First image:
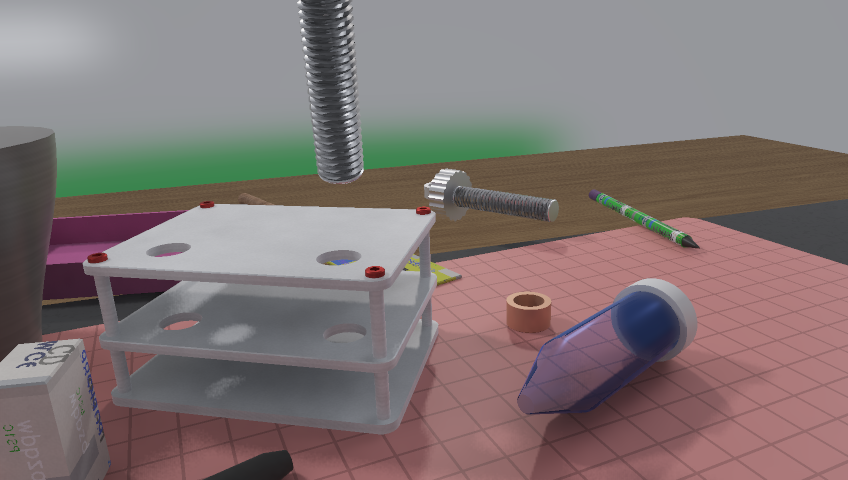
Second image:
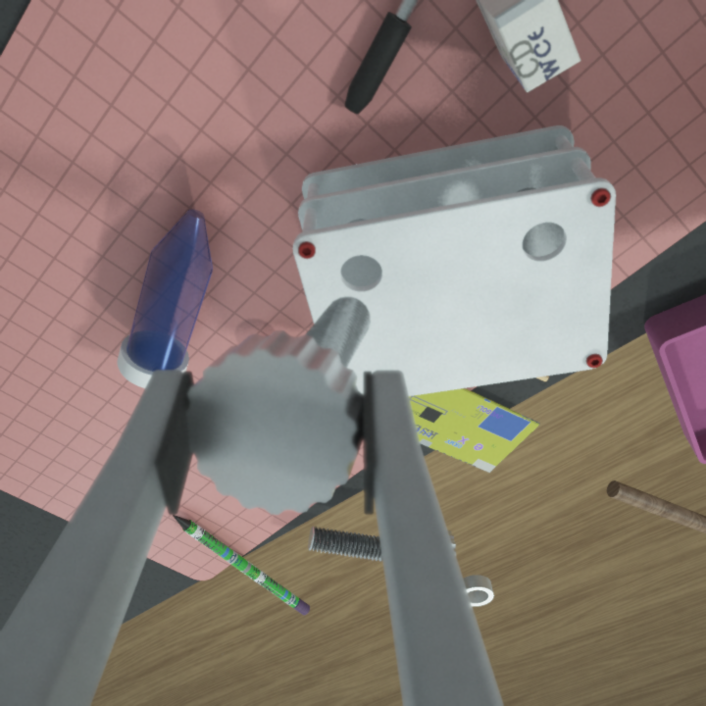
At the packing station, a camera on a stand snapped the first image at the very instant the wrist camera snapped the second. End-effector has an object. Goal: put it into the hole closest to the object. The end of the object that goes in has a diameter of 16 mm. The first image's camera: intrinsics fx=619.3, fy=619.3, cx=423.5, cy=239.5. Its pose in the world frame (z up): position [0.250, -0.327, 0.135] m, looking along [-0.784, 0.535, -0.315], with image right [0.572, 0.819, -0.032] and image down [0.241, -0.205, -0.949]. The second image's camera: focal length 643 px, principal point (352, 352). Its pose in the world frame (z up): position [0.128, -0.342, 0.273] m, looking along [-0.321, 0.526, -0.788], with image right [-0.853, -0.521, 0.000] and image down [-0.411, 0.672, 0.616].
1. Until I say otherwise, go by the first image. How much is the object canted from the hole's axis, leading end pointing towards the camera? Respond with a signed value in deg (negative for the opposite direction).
-21

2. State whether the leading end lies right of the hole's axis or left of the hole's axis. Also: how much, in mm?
Right, 3.0 mm

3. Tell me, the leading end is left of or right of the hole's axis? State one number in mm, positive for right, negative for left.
3.0

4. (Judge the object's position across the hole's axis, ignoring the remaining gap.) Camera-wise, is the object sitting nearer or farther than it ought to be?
nearer

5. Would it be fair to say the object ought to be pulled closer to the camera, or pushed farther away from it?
pushed

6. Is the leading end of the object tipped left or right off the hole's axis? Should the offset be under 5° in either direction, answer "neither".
neither
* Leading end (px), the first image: (341, 172)
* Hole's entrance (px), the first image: (338, 257)
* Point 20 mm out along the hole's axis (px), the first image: (334, 204)
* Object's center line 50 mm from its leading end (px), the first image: (327, 27)
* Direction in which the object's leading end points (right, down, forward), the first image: [-0.01, 0.77, 0.64]
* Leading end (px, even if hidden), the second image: (348, 317)
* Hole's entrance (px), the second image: (361, 273)
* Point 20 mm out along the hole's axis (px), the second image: (361, 302)
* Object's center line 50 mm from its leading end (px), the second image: (314, 367)
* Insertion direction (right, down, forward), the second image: [0.00, -0.62, 0.79]
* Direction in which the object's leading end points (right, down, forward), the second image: [0.18, -0.32, 0.93]
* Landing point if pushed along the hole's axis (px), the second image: (349, 269)
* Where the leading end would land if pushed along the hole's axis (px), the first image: (347, 260)

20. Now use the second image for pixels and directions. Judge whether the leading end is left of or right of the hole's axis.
Left

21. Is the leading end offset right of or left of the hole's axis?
Left

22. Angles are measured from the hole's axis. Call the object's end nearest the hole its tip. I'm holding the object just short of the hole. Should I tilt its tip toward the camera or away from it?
Toward the camera.
